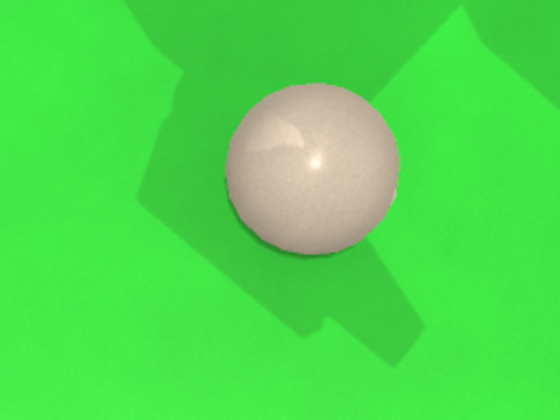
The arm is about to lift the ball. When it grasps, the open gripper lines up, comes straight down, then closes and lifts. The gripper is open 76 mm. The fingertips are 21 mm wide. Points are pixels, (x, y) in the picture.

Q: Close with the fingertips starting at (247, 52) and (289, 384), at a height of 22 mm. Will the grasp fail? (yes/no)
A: no
